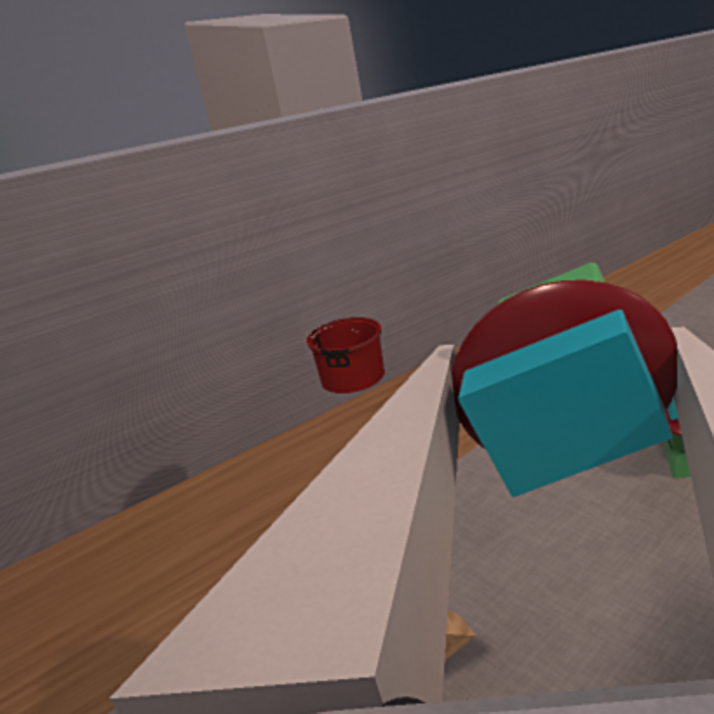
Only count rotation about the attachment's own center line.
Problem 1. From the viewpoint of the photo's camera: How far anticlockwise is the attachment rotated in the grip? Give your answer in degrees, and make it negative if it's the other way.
19
